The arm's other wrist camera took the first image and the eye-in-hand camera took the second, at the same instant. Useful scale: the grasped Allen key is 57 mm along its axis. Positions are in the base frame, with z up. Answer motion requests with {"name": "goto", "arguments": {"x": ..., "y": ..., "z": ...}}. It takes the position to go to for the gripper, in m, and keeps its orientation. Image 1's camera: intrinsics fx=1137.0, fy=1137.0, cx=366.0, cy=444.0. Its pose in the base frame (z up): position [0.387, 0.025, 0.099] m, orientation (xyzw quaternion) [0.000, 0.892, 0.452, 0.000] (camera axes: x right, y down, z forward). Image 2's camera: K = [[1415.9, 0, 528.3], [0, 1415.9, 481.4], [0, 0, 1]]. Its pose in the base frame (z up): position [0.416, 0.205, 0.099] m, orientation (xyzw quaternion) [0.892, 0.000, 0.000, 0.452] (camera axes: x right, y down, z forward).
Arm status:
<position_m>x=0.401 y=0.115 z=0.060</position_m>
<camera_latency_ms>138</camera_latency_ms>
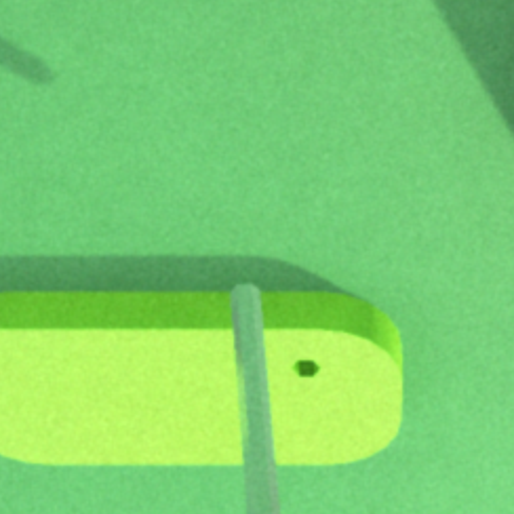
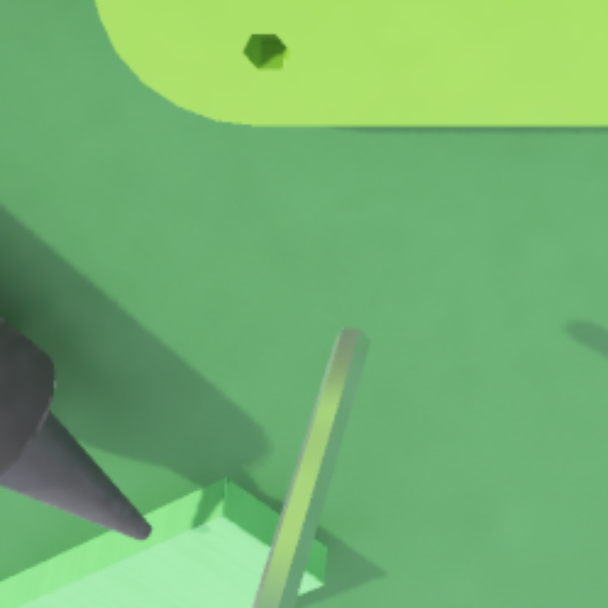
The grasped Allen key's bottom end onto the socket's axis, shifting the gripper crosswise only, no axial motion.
{"name": "goto", "arguments": {"x": 0.396, "y": 0.138, "z": 0.060}}
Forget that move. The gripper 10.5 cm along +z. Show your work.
Now at x=0.401 y=0.115 z=0.060
Move by x=0.000 y=0.000 z=0.105
x: 0.401 + 0.000 = 0.401
y: 0.115 + 0.000 = 0.115
z: 0.060 + 0.105 = 0.165
Answer: {"name": "goto", "arguments": {"x": 0.401, "y": 0.115, "z": 0.165}}
